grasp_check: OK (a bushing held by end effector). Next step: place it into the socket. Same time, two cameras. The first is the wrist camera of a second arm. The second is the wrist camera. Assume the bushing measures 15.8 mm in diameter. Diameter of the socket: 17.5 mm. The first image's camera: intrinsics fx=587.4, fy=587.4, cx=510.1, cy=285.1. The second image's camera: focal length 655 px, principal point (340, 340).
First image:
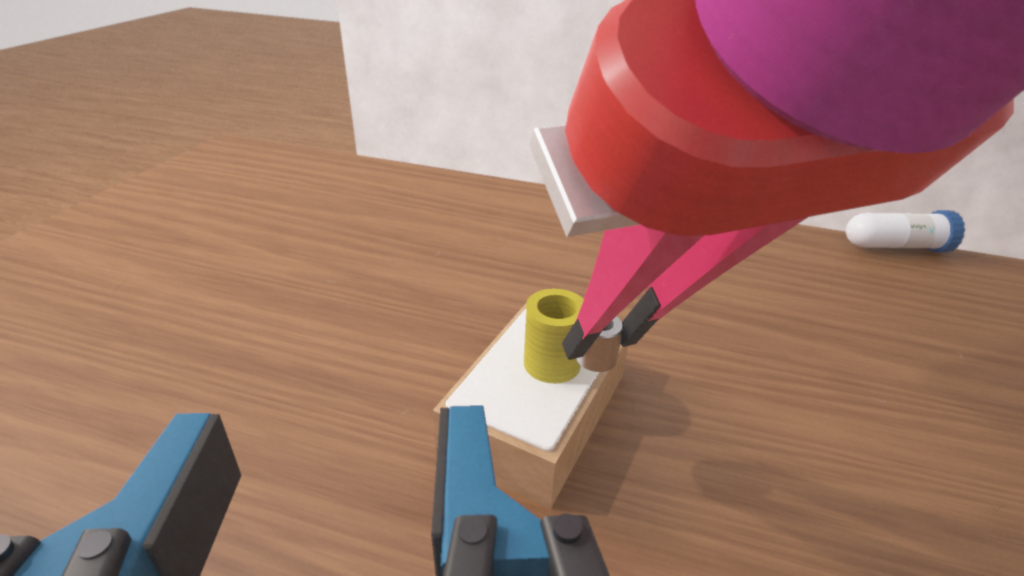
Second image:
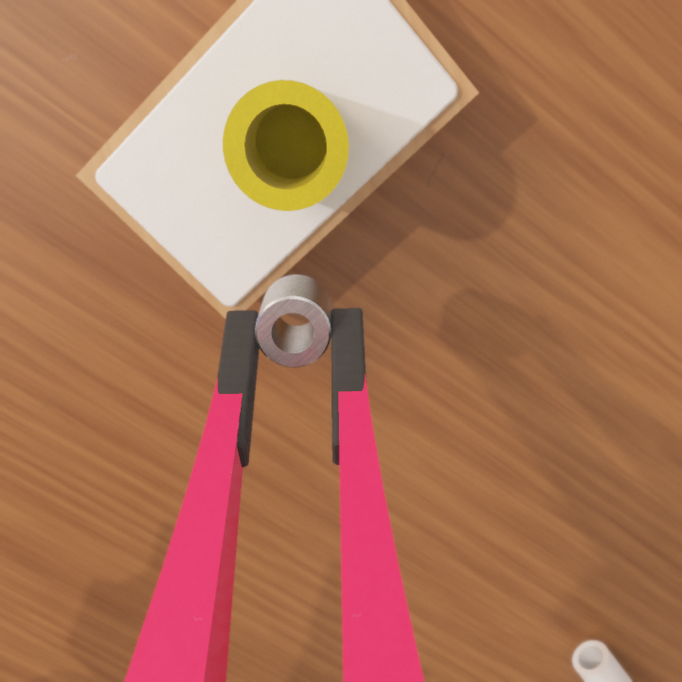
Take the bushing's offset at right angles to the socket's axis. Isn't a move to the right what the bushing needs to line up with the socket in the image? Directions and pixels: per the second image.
No

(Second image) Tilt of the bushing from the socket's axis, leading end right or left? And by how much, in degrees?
0°

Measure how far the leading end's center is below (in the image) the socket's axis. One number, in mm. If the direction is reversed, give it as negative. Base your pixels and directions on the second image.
35.4

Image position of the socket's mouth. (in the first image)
(557, 306)

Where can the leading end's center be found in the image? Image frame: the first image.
(596, 357)

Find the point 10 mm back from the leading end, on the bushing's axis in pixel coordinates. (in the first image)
(599, 338)

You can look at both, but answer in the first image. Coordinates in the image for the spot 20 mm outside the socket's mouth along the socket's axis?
(560, 267)

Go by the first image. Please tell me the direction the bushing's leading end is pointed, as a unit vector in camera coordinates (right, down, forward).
[-0.03, 0.82, 0.58]

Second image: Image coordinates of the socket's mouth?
(285, 147)

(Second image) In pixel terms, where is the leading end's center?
(297, 307)

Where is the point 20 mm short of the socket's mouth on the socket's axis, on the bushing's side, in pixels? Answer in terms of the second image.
(278, 154)

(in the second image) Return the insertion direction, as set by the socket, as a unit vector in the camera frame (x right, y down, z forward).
[-0.01, -0.34, 0.94]

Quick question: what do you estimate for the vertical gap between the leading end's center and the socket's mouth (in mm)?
0.2

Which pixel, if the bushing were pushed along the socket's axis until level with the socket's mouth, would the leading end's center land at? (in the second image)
(297, 307)

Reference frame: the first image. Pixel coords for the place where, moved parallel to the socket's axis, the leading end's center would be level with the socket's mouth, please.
(596, 358)

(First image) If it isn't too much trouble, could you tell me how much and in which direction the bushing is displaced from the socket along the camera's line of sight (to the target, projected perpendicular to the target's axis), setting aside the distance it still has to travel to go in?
30.4 mm toward the camera

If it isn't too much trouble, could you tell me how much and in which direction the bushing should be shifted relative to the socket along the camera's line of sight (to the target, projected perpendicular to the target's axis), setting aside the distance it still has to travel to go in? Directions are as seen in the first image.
30.4 mm away from the camera
